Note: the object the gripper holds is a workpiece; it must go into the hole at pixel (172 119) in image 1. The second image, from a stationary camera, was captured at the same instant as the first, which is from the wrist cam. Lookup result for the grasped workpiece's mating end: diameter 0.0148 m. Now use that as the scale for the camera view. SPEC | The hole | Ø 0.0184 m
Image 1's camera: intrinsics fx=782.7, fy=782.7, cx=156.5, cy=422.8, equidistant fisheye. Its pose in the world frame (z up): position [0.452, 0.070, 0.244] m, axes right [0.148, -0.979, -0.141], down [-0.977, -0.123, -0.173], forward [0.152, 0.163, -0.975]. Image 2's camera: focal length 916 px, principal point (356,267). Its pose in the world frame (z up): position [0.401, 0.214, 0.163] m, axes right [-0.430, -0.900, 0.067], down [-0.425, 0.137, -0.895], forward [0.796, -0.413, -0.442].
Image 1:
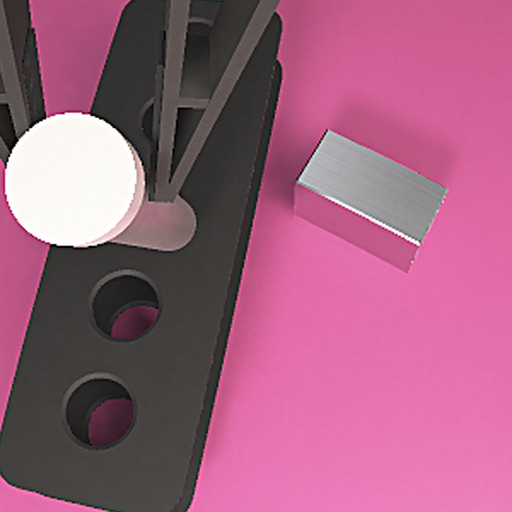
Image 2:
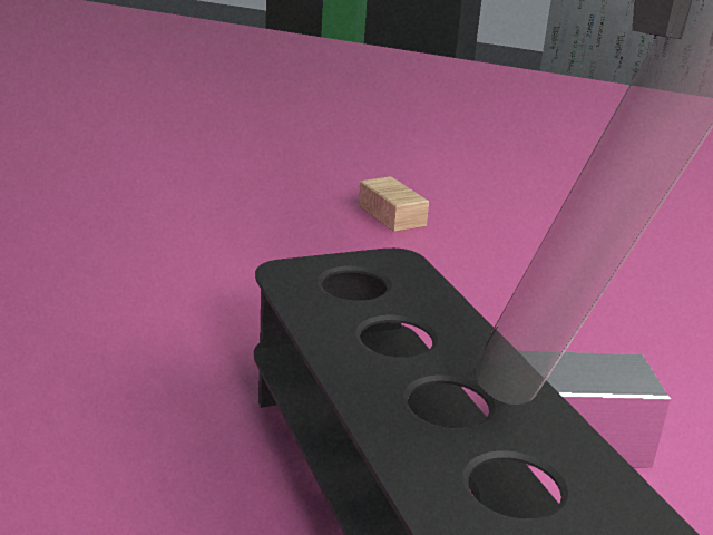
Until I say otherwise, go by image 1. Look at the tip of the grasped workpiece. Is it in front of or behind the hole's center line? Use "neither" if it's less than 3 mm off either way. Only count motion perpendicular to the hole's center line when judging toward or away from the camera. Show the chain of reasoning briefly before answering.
Image 1: leading end at (168,223), hole at (172,119)
Image 2: leading end at (504,379), hole at (396,335)
Let g be the gap along the axis, d the offset away from image 1's camera, and s the offset to the right in image 1
s ≈ -8.4 mm
In image 1 it looks -26.5 mm out along the axis: 0.54 g + 0.84 d + 0.03 s = -26.5
In image 2 it looks -7.1 mm out along the axis: 0.86 g + 0.31 d + 0.4 s = -7.1
Solving: g = 9.0 mm, d = -37.0 mm
=> In front
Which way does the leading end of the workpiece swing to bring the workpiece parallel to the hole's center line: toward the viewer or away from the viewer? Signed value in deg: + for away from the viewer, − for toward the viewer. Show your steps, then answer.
Leading end at (168,223)
50 mm back along its center line: (138,209)
If it were straight, that would be at (137,125)
The difference has a component of 73.5 px toward the viewer
At about 4.18 px/mm, that's 73.5 / 4.18 = 17.6 mm
Its upper end leans asin(17.6 / 50) = 21° that way, so its leading end points away from the viewer
=> -21
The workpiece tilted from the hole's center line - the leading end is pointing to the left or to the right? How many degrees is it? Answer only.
Right, 5°
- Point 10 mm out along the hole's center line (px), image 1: (167,101)
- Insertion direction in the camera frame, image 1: [0.14, 0.17, 0.97]
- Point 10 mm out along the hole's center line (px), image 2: (400,300)
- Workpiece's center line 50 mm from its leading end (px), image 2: (607,210)
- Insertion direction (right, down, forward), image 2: [-0.07, 0.89, 0.44]
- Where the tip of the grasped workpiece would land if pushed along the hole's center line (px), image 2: (498,413)
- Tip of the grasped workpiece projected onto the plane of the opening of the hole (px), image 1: (172,236)
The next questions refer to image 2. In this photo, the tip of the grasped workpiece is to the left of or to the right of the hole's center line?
Right
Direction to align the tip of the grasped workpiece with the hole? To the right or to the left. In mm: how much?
Left, 26.0 mm
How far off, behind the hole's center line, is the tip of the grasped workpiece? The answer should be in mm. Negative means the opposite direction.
-27.9
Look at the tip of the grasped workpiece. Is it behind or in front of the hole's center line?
In front
